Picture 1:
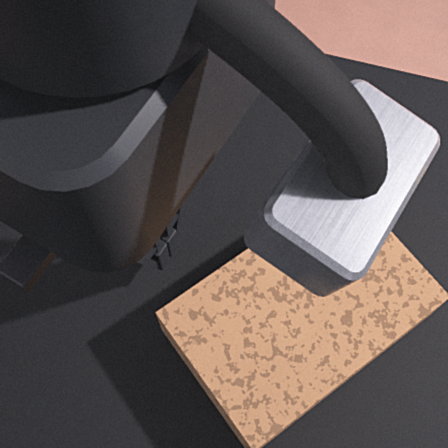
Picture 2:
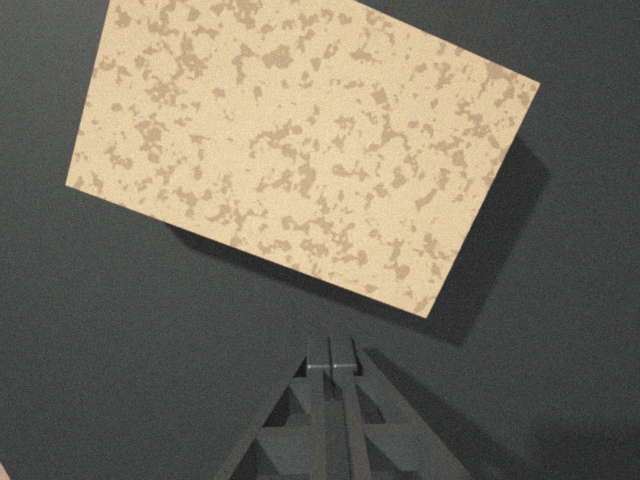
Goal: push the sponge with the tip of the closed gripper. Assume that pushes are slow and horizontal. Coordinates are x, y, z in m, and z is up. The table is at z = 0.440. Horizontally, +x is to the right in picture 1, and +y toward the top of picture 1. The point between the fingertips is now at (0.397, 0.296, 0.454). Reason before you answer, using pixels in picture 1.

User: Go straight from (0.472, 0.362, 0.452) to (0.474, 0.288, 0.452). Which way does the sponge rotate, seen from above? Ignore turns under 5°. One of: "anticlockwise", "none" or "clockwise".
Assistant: Center of mass: (299, 313)
Path: (318, 126) to (331, 270)
Looking along the push, its line passes 0.016 m left of the center of mass.
Pushing on the left turns it clockwise.
Answer: clockwise
